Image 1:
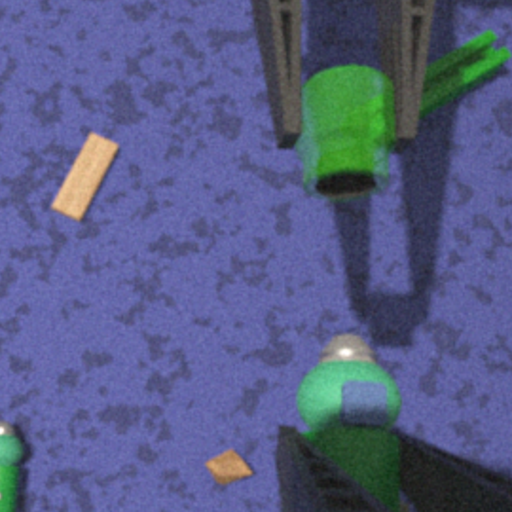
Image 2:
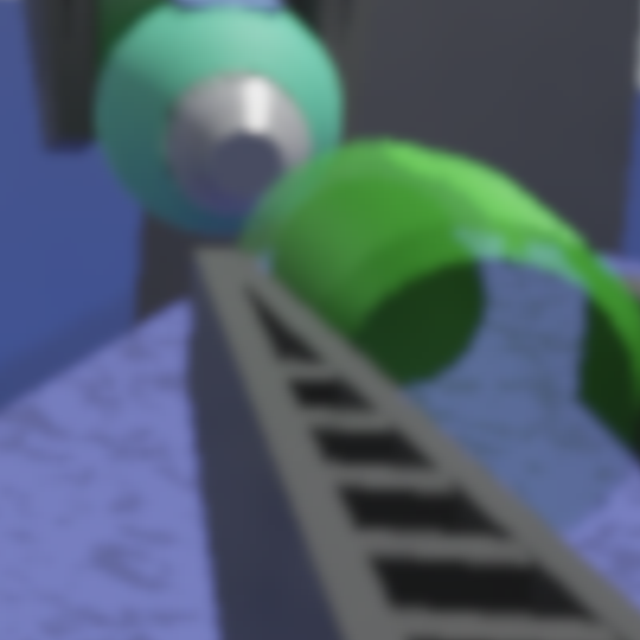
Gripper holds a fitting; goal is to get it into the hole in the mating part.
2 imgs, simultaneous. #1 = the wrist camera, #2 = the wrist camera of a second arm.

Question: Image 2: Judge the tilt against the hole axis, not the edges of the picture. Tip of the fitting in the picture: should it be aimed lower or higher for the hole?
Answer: higher

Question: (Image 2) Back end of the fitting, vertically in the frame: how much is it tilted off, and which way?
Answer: 3°, up

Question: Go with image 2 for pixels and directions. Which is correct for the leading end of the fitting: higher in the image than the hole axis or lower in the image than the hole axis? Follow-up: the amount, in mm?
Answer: Lower, 1.7 mm

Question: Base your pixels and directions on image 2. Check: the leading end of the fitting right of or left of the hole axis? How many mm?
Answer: Left, 0.3 mm
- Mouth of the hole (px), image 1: [345, 186]
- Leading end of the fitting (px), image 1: [347, 338]
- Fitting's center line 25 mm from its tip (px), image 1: [348, 459]
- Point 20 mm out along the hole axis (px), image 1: [347, 274]
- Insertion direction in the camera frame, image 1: [0.06, -0.97, 0.23]
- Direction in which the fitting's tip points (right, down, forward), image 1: [0.09, -0.96, 0.27]
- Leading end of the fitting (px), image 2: [247, 162]
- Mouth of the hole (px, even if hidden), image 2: [367, 271]
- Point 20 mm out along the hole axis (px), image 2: [293, 188]
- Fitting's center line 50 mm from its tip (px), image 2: [149, 9]
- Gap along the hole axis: 33.7 mm
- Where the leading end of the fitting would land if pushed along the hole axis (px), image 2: [362, 296]
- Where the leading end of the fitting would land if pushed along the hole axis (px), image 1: [343, 189]
